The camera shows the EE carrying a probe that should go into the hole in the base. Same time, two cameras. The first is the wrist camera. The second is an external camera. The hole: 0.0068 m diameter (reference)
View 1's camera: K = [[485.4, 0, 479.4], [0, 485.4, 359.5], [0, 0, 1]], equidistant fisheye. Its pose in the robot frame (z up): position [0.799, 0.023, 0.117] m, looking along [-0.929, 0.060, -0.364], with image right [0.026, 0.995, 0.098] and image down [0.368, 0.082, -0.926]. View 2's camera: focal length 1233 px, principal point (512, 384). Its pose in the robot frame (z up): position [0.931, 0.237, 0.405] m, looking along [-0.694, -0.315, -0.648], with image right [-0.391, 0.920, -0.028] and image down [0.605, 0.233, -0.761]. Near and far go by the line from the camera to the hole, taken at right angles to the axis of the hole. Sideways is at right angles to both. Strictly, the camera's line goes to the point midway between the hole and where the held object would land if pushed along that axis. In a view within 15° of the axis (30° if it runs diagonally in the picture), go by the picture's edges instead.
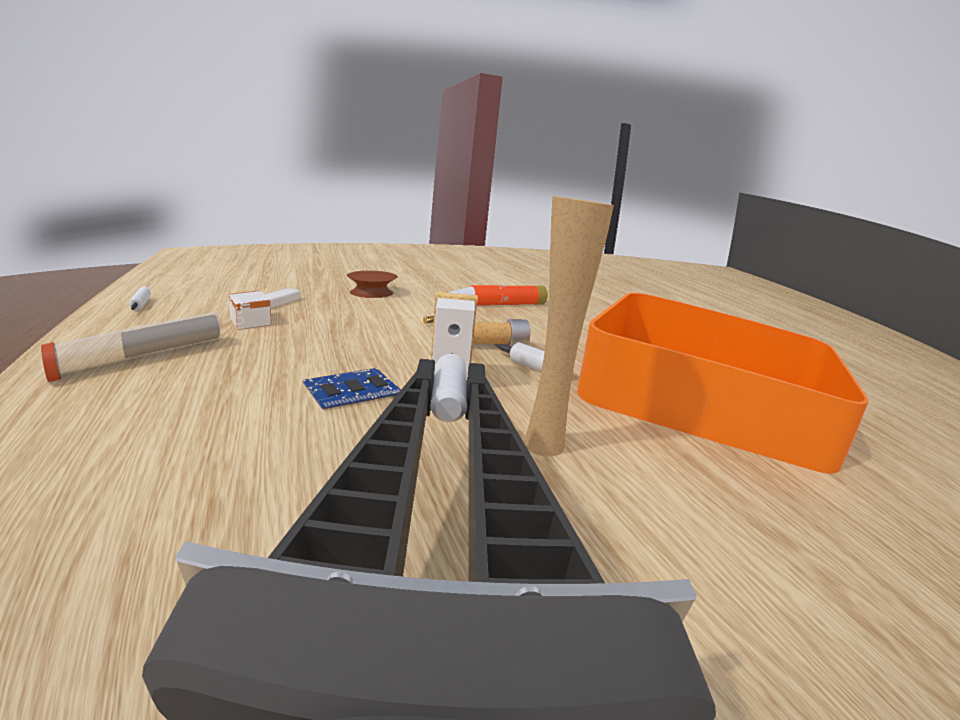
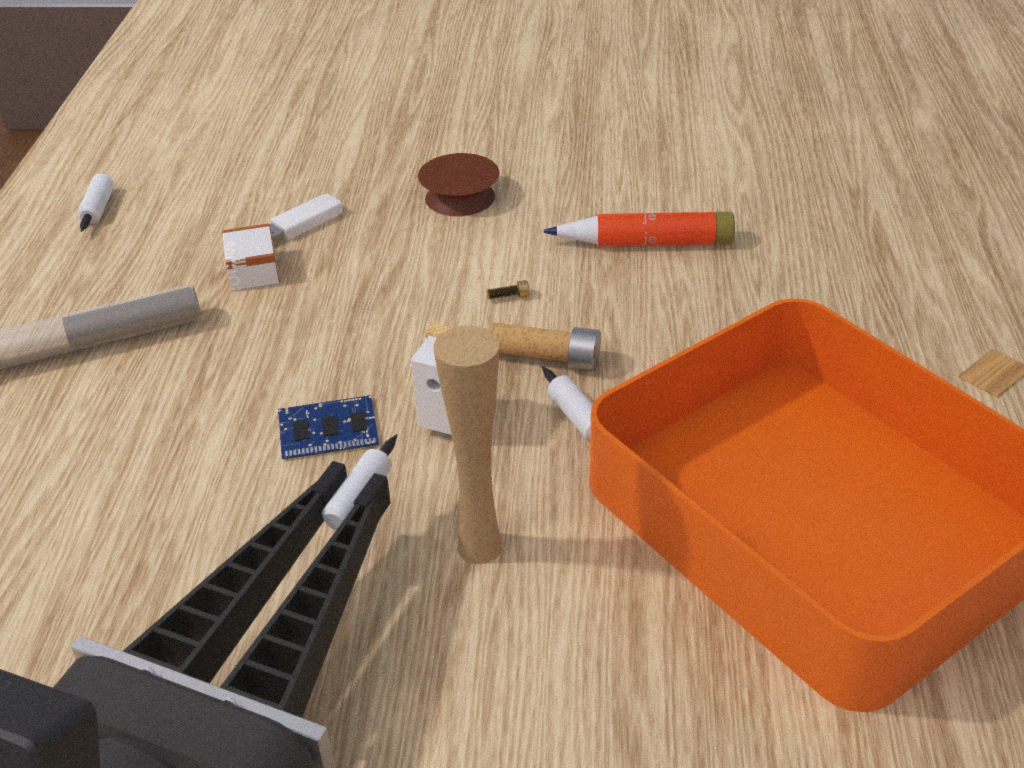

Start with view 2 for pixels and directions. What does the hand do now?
It's lined up and straight, so push it straight in.
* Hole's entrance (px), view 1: (454, 330)
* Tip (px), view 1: (451, 353)
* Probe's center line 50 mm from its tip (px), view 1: (449, 400)
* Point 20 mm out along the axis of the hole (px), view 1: (453, 342)
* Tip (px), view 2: (397, 434)
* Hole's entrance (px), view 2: (433, 385)
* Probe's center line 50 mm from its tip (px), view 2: (342, 510)
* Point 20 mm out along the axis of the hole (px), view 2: (414, 412)
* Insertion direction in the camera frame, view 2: [0.39, -0.60, 0.69]
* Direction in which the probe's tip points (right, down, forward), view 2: [0.39, -0.60, 0.70]
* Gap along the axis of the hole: 36.4 mm
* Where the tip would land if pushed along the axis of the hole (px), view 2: (432, 384)
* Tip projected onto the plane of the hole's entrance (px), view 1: (453, 329)
